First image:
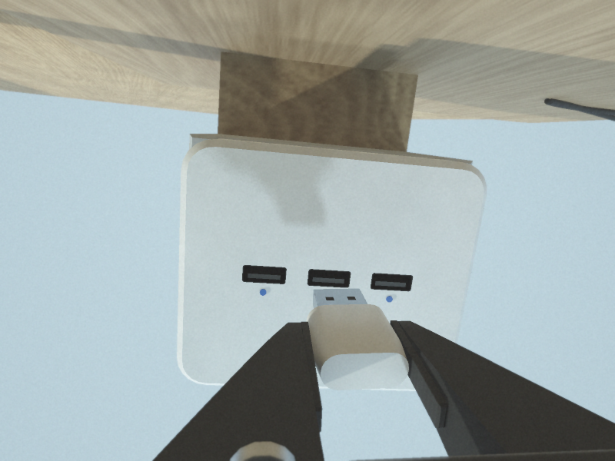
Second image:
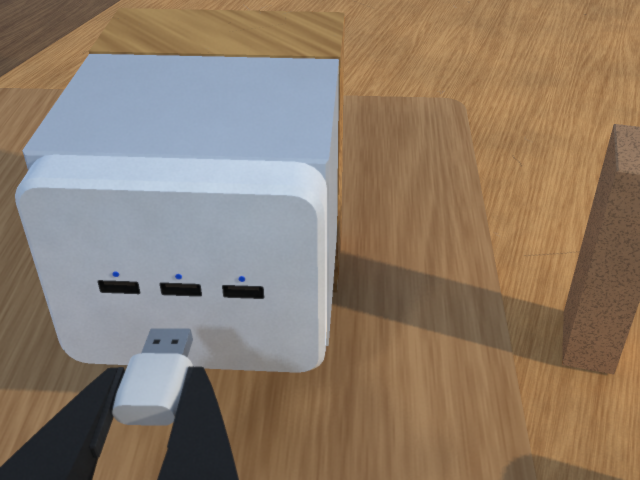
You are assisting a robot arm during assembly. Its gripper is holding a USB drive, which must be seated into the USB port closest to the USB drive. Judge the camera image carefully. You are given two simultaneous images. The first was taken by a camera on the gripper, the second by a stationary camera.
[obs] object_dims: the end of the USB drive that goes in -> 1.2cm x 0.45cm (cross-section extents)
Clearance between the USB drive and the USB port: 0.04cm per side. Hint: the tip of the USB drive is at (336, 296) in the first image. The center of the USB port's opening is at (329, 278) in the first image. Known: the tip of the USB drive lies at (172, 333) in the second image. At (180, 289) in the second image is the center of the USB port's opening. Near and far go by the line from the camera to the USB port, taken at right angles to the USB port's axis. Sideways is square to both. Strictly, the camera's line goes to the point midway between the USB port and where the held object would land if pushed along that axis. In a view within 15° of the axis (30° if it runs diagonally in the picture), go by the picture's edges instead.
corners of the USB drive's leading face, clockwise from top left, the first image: (313, 288), (359, 288), (358, 304), (312, 305)
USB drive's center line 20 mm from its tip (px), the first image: (352, 339)
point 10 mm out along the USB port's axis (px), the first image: (334, 291)
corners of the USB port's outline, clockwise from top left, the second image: (159, 282), (200, 283), (202, 296), (161, 295)
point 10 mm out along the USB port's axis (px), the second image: (173, 312)
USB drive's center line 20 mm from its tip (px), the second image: (154, 384)
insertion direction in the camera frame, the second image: [0.06, -0.62, 0.78]
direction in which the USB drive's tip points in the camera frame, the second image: [0.08, -0.58, 0.81]
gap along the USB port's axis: 17.3 mm
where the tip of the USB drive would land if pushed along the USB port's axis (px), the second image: (184, 293)
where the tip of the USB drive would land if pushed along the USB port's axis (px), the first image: (327, 273)

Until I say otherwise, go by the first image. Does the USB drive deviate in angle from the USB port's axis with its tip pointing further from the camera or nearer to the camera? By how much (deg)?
2.9 degrees nearer

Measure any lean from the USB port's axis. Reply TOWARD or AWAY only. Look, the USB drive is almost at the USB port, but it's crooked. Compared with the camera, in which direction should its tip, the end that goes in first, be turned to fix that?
AWAY

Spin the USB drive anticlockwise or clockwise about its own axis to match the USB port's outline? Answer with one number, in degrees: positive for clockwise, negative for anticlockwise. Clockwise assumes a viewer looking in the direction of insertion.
3.9

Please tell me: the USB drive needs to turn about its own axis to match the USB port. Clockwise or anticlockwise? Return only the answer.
clockwise

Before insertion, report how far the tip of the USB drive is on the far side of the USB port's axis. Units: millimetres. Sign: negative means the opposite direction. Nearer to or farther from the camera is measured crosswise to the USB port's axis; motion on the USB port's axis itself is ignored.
-1.8

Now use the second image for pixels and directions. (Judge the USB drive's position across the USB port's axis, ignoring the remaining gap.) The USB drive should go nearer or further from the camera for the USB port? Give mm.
Nearer, 1.2 mm.
